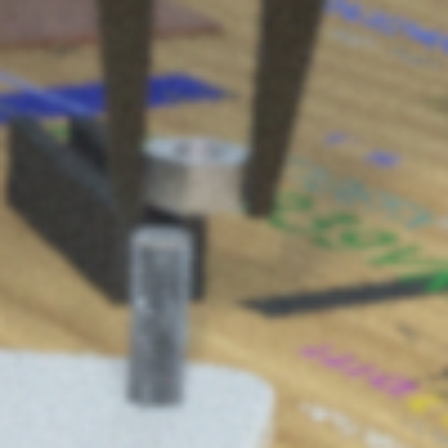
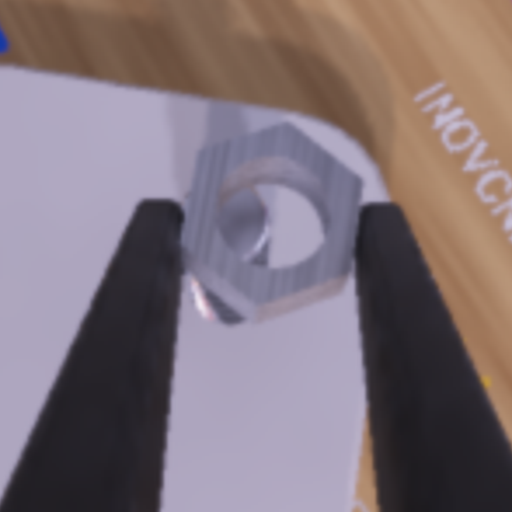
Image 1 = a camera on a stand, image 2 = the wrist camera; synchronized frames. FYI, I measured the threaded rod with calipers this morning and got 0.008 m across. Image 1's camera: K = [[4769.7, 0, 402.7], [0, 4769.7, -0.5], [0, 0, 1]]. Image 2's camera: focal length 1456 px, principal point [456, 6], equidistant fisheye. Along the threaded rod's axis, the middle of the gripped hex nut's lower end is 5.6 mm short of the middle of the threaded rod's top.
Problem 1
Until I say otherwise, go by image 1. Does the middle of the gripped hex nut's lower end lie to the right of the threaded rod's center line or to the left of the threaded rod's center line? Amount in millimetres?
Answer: 3.9 mm right
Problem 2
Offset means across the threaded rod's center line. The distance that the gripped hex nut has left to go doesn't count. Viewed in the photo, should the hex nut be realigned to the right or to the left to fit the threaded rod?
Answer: Left
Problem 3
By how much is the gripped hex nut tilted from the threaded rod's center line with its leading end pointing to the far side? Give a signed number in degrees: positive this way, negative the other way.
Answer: 0.1
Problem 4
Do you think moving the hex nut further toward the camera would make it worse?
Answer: Yes
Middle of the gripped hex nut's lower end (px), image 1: [192, 200]
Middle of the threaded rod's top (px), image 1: [161, 234]
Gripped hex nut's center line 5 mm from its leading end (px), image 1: [196, 164]
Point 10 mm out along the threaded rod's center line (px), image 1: [164, 161]
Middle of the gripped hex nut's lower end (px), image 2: [268, 236]
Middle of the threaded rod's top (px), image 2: [222, 219]
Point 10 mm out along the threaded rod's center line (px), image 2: [219, 182]
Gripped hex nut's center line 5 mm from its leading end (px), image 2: [271, 218]
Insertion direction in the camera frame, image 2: [-0.12, 0.43, 0.90]
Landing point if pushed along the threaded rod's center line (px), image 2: [268, 255]
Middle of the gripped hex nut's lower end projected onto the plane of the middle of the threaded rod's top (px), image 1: [191, 241]
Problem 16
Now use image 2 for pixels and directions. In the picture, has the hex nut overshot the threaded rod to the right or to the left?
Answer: It has overshot to the right.
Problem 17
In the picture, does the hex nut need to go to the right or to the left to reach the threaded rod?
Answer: It needs to go to the left.
